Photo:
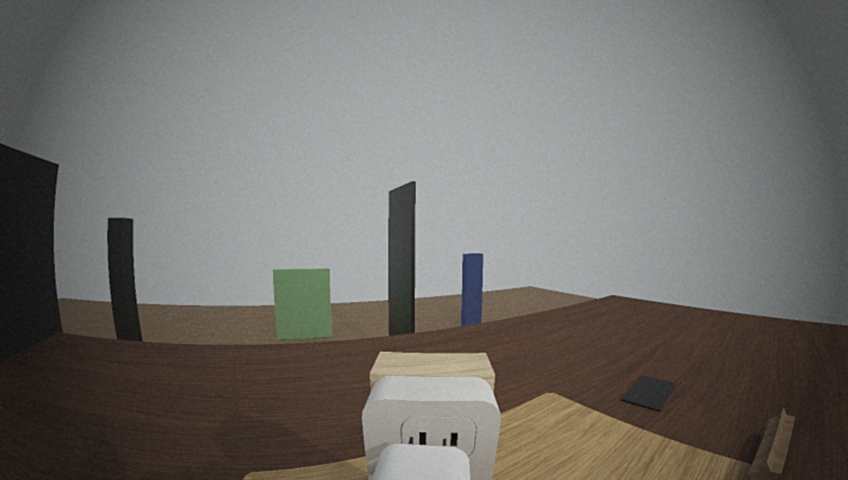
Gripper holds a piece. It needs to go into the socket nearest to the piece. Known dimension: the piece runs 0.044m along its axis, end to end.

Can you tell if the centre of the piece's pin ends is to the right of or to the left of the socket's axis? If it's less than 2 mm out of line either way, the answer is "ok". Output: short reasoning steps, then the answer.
Tip at (428, 443), socket at (438, 439)
Gap along the axis ≈ 4.9 mm
Pushed straight in, it lands at (428, 435)
Its miss has a component of 9.9 px to the left
Scale that way ≈ 2.48 px/mm
Offset = 9.9 / 2.48 = 4.0 mm
Answer: Left

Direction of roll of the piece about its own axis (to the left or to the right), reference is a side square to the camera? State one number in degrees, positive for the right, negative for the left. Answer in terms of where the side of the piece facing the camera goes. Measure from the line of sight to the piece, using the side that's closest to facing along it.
-4

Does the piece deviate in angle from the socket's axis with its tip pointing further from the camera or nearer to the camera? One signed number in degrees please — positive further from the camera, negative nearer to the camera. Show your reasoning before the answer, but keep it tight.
If it were straight, the piece would be seen about 39° from end-on
It's seen about 40° from end-on
Its rear end leans 40 - 39 = 1° further from the camera, so its tip points nearer to the camera
Answer: -1

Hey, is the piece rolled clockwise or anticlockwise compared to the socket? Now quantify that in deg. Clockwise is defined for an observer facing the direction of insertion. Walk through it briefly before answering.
Across its tip, its midline runs from (409, 441) to (446, 443)
Matched to the socket, that would run from (409, 442) to (446, 443)
So it's rolled about 0°
Answer: 0°
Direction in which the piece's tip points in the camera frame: [0.09, -0.02, 1.00]
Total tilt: 3°
